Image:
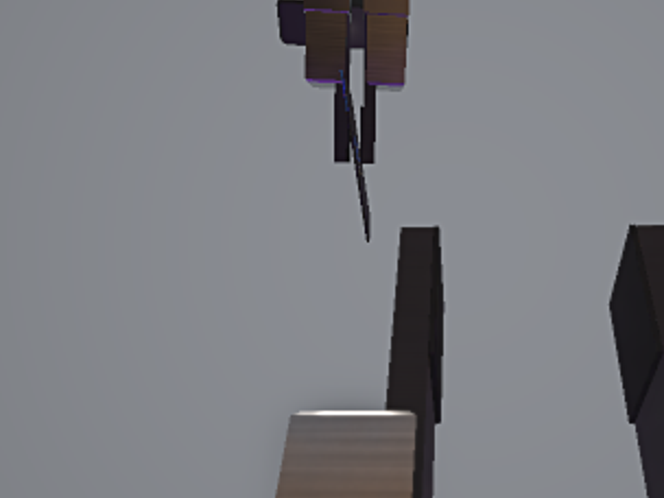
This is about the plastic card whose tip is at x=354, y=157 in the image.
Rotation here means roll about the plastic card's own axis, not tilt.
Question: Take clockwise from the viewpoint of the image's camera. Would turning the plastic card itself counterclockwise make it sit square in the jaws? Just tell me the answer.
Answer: No
